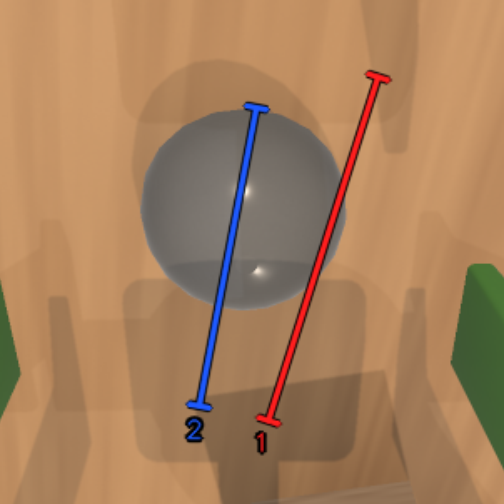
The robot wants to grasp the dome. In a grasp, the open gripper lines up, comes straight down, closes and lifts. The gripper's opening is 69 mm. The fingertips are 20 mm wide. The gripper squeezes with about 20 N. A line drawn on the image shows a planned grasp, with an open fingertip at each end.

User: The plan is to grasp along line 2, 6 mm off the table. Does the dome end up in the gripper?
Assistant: Yes
